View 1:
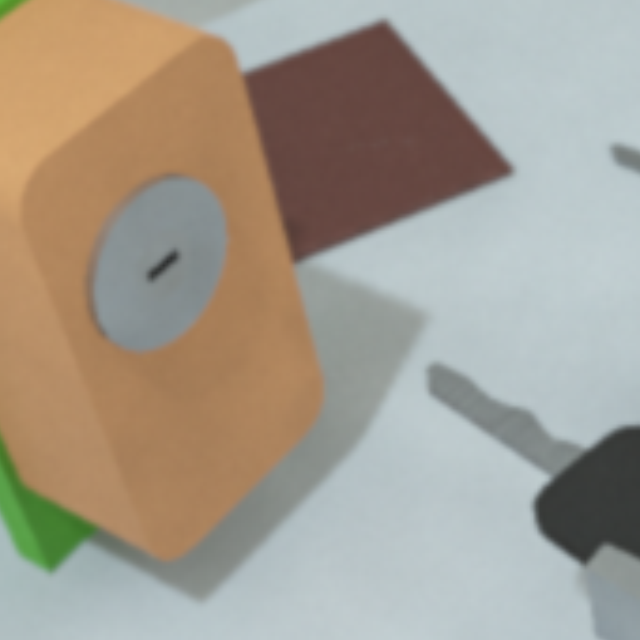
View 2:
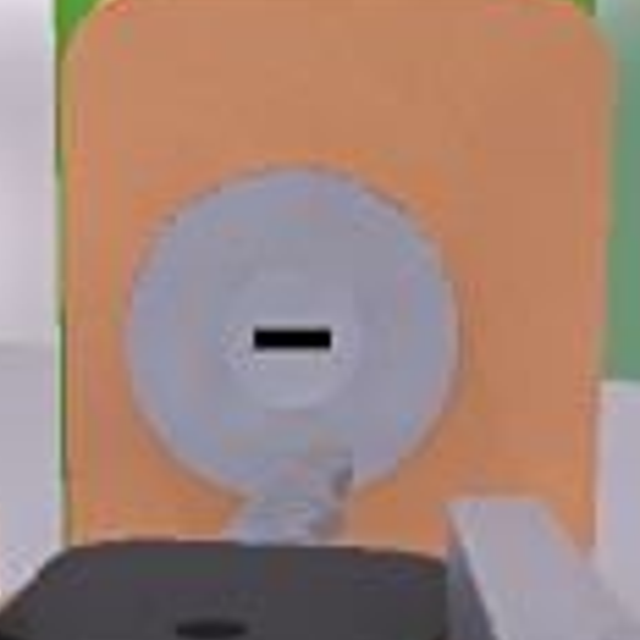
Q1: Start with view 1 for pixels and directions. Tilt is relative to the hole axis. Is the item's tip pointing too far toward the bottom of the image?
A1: No

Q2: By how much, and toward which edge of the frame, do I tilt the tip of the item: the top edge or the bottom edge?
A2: 8.1° toward the bottom edge

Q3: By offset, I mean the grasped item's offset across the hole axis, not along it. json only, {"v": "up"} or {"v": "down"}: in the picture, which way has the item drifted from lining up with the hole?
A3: {"v": "up"}

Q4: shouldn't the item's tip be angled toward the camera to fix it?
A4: yes

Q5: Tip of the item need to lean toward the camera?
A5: Yes
